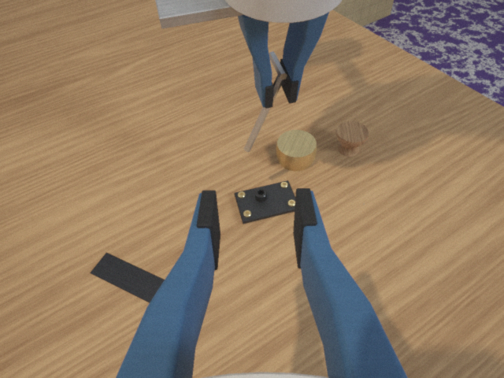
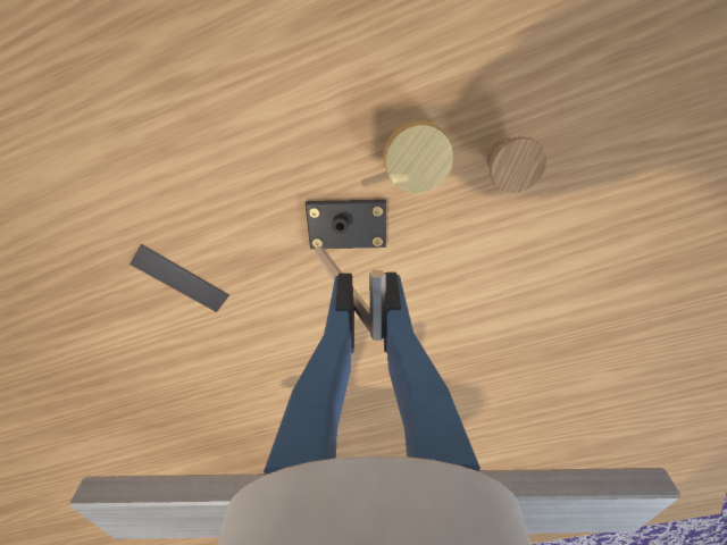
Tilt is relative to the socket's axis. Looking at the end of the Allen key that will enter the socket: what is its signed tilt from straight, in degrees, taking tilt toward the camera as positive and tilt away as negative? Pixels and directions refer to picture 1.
5°
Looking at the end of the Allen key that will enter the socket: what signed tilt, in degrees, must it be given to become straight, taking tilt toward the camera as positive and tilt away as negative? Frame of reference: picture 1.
-5°
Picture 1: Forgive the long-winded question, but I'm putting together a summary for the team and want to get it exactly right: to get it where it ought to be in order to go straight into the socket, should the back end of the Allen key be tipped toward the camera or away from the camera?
Toward
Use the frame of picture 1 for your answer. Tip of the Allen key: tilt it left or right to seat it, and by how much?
Right by 23°
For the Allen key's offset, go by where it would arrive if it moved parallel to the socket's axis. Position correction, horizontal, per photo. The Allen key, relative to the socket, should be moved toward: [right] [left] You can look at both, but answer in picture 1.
Right
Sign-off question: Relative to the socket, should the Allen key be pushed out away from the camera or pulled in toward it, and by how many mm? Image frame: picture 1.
In toward the camera, 5.8 mm
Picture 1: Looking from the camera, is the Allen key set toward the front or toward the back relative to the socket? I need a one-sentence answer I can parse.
It is set toward the back.
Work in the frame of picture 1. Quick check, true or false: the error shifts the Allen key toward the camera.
False
